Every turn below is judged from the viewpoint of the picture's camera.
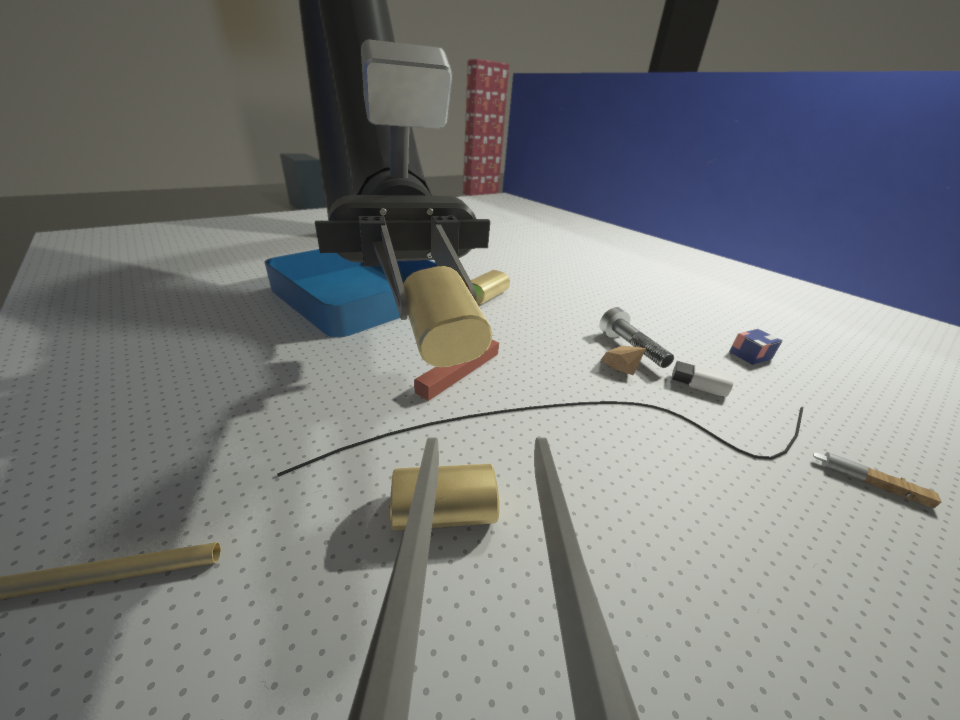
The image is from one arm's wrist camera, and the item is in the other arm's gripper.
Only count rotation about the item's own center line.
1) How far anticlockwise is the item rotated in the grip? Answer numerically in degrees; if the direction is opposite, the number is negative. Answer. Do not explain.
10
